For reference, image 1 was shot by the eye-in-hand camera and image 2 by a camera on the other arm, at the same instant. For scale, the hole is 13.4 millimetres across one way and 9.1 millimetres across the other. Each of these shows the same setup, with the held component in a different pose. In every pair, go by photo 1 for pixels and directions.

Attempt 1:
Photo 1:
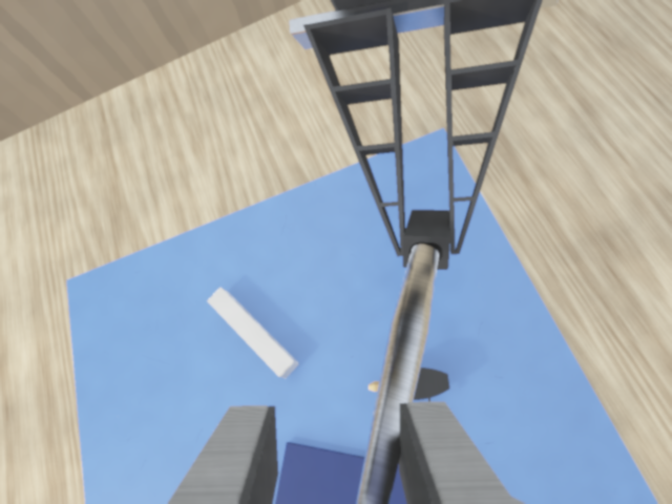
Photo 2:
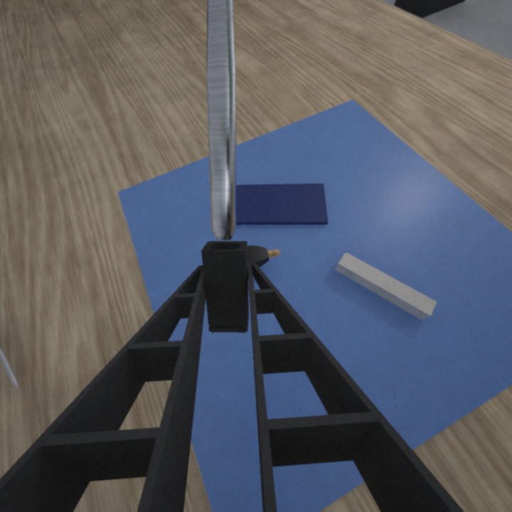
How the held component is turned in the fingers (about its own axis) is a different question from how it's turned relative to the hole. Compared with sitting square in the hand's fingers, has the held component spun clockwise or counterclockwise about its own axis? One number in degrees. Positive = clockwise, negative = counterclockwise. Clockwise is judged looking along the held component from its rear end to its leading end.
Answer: 13

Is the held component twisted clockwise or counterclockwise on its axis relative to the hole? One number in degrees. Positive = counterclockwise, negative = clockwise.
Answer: -15
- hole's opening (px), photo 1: (425, 253)
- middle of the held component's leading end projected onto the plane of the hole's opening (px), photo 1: (426, 245)

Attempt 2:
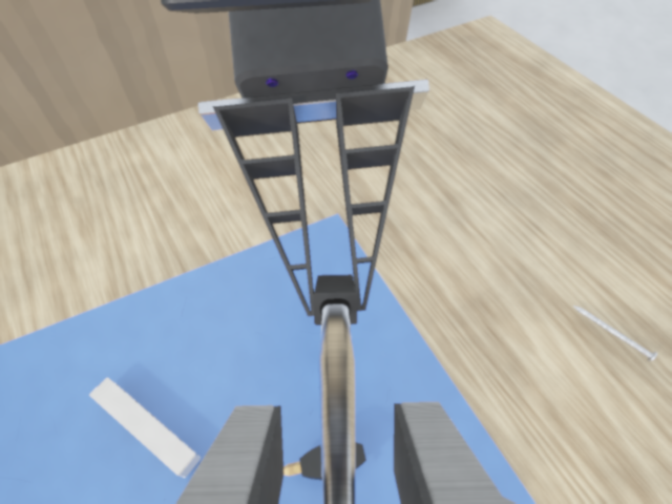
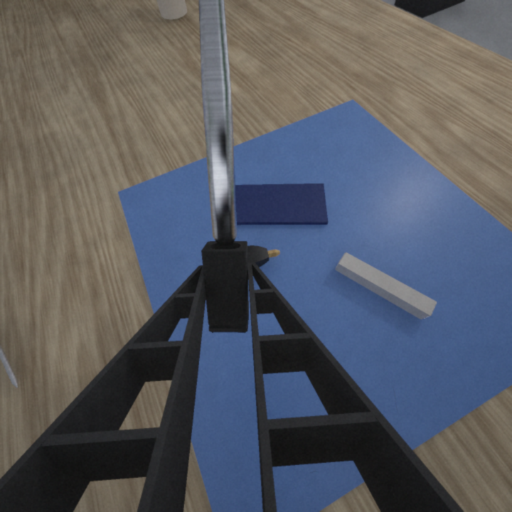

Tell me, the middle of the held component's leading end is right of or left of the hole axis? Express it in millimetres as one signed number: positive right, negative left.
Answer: 0.0

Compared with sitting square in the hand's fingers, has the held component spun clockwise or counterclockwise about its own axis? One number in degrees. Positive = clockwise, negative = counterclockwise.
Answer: 0

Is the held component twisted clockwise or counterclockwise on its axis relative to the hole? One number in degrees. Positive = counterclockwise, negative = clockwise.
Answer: 0
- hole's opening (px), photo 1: (335, 308)
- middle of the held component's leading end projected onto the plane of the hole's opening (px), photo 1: (335, 308)
